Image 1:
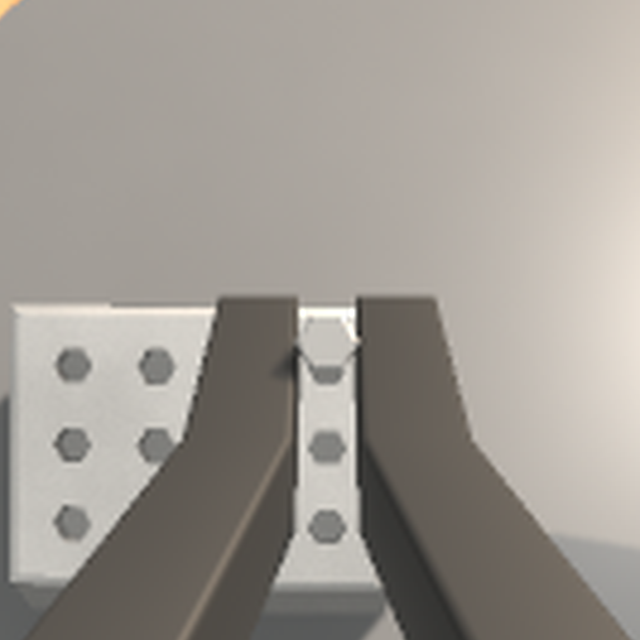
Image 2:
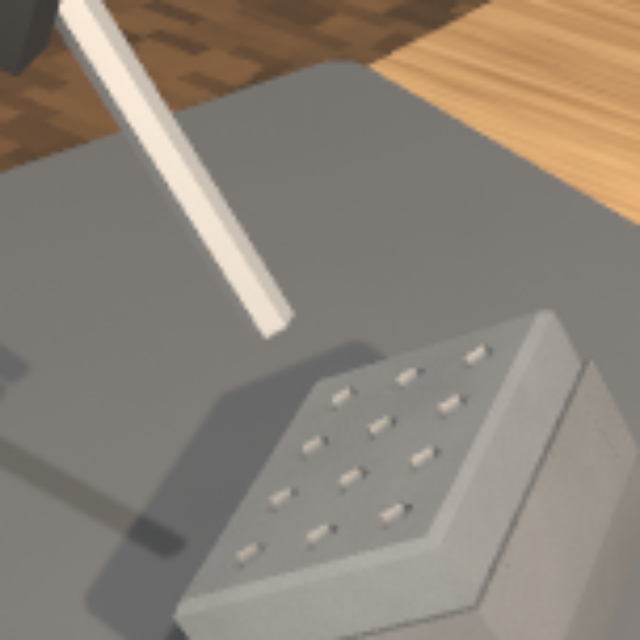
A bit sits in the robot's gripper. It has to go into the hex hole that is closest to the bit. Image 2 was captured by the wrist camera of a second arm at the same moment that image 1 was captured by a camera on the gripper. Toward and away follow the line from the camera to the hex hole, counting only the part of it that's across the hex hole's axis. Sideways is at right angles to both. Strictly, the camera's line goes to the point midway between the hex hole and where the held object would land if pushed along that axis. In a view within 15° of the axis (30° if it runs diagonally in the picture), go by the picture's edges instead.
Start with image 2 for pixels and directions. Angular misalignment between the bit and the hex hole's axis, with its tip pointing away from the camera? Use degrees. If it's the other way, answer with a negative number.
0
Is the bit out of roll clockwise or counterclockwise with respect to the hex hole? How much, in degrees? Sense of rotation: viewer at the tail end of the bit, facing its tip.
Can't tell exactly from this view: somewhere between 22° clockwise and 8° counterclockwise. I'd look again from closer, or from another side.
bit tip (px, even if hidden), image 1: (327, 361)
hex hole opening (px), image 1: (327, 367)
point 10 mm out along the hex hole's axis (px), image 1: (327, 366)
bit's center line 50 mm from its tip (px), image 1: (327, 349)
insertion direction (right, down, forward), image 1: [0.00, 0.17, 0.99]
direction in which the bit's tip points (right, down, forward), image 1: [0.00, 0.17, 0.99]
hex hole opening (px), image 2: (393, 516)
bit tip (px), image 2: (275, 327)
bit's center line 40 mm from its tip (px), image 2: (113, 69)
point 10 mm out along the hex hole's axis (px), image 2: (360, 464)
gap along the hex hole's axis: 34 mm
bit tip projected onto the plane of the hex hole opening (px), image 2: (393, 516)
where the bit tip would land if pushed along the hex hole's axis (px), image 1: (327, 367)
